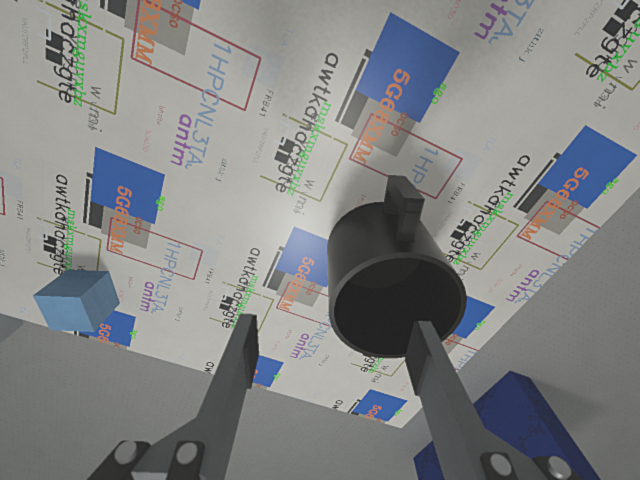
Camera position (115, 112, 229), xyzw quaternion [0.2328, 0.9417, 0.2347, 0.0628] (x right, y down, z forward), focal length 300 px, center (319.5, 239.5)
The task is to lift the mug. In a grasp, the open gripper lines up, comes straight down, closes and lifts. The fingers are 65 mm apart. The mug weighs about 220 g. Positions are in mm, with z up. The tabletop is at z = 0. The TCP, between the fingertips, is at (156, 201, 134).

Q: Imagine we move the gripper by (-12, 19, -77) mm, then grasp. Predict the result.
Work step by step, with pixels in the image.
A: Open fingertips: (310, 261) and (406, 266)
Their height above the table: 57 mm
Way in: clear.
The fingers overlap it by 23 mm from their tips.
Width at the pads: 17 mm
Once gripped, the pads press on it about 5° from head-on.
Weight: about 220 g
Center of mass: (384, 263), 38 mm horizontally from the middle of where it's gripped
The pads can hold that.
Answer: It's held firmly, and lifts cleanly.

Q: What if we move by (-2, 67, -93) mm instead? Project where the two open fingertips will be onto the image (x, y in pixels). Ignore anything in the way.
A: (329, 300) and (411, 304)

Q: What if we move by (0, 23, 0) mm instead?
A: (285, 366) and (425, 372)
